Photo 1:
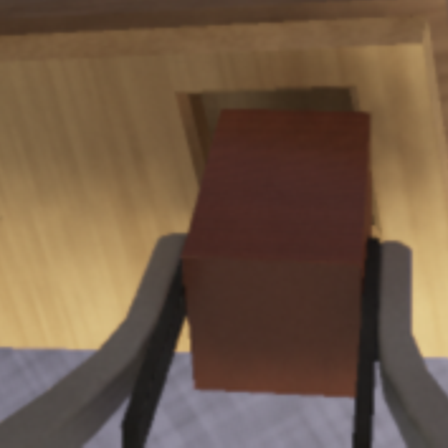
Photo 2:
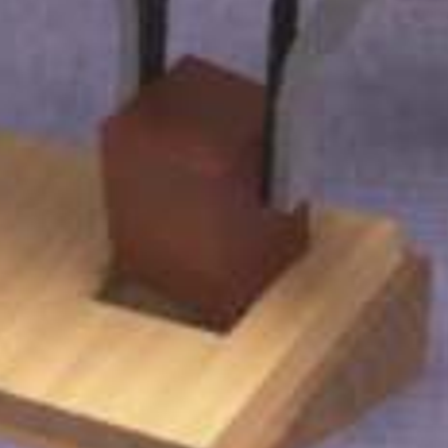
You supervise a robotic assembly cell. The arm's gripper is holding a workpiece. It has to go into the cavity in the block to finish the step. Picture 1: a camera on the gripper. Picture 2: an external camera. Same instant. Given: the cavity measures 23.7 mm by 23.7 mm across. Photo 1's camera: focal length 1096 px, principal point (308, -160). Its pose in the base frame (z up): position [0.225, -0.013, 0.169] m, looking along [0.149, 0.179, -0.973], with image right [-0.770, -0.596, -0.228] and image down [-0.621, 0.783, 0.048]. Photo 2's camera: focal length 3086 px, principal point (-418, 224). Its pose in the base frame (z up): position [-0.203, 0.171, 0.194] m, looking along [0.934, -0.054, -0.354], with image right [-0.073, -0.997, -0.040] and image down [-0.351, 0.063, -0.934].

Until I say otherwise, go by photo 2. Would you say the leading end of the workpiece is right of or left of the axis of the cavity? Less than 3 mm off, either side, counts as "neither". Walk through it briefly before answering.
Leading end at (211, 262), cavity at (195, 264)
Gap along the axis ≈ 1.2 mm
Pushed straight in, it lands at (212, 268)
Its miss has a component of 15.9 px right
Scale that way ≈ 6.77 px/mm
Offset = 15.9 / 6.77 = 2.3 mm
Answer: neither
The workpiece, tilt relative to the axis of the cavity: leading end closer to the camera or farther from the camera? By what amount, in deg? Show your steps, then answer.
Leading end at (211, 262)
20 mm back along its center line: (202, 159)
If it were straight, that would be at (191, 156)
The difference has a component of 4.8 px closer to the camera
At about 4.0 px/mm, that's 4.8 / 4.0 = 1.2 mm
Its tail end leans asin(1.2 / 20) = 3° that way, so its leading end points farther from the camera
Answer: 3° farther
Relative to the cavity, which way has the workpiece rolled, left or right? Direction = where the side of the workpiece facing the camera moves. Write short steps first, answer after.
Across its leading end, its midline runs from (157, 237) to (267, 288)
Matched to the cavity, that would run from (151, 242) to (273, 283)
So it's rolled about 8° left
Answer: Left
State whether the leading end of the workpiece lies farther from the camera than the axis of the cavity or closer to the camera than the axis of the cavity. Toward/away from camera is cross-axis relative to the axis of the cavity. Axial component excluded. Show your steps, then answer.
Photo 2: leading end at (211, 262), cavity at (195, 264)
Photo 1: leading end at (298, 170), cavity at (280, 165)
Let g be the gap along the axis, d the offset away from photo 2's camera, and s the offset to the right in photo 2
s ≈ 2.4 mm
In photo 2 it looks -0.1 mm out along the axis: 0.79 g + 0.61 d = -0.1
In photo 1 it looks 2.7 mm across the axis (right is positive): -0.88 d + 0.47 s = 2.7
Solving: g = 1.3 mm, d = -1.8 mm
Answer: Closer
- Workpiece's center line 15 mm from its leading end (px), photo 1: (287, 246)
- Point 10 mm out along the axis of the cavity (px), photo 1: (264, 213)
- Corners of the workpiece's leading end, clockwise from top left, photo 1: (221, 107), (370, 111), (372, 231), (230, 226)
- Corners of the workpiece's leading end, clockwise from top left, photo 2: (113, 274), (200, 200), (311, 250), (223, 327)
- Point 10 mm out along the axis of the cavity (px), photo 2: (185, 212)
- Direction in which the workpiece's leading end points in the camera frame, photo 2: [0.19, 0.76, 0.62]
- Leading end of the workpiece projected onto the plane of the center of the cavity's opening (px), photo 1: (299, 165)
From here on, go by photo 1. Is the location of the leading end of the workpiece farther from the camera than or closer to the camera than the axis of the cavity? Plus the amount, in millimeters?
1.2 mm closer
